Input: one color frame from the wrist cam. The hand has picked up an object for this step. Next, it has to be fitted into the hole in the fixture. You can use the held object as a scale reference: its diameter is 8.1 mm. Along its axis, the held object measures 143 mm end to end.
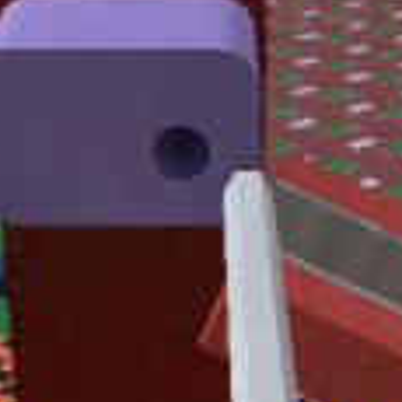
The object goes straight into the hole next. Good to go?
No. Move the object 11.4 mm left and 0.9 mm to the far side. Then slide it straight in.
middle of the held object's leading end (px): (245, 161)
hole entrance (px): (181, 154)
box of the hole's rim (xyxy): [153, 127, 209, 181]
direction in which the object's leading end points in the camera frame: [-0.01, -0.53, 0.85]
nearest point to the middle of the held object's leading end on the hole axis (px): (180, 167)
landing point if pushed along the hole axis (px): (244, 148)
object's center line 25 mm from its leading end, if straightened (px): (249, 211)
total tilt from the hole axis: 0°
